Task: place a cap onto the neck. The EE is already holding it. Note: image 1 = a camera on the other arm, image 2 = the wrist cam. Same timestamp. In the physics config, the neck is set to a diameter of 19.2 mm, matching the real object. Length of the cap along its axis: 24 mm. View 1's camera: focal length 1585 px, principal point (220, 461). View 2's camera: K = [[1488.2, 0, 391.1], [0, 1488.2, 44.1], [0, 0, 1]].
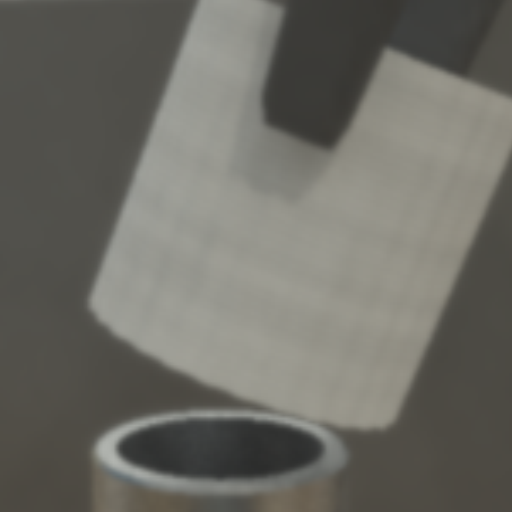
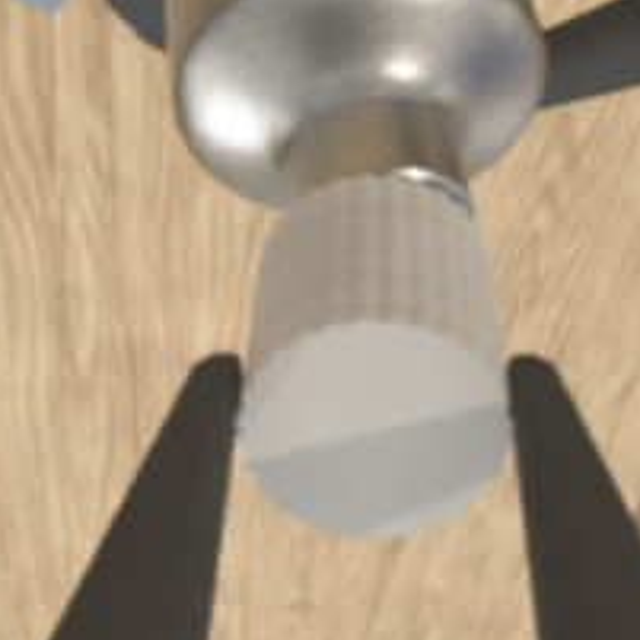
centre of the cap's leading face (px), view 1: (243, 358)
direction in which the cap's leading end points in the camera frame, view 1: [-0.36, 0.89, 0.27]
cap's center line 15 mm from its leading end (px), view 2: (374, 367)
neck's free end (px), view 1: (220, 446)
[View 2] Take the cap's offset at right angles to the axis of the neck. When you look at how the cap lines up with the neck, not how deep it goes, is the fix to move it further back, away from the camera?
Yes
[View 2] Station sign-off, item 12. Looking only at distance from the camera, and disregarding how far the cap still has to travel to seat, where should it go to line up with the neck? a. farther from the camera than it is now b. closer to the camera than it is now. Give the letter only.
a
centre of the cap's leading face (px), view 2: (375, 276)
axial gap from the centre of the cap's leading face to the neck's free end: 0.63 cm
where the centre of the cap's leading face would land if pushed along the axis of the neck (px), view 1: (242, 439)
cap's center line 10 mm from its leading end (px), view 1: (292, 233)
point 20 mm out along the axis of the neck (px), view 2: (417, 394)
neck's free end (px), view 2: (387, 232)
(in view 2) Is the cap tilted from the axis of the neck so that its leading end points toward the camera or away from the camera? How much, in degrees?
20° away
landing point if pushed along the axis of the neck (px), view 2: (367, 228)
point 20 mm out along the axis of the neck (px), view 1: (220, 177)
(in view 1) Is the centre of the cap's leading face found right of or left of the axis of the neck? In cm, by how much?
0.17 cm right
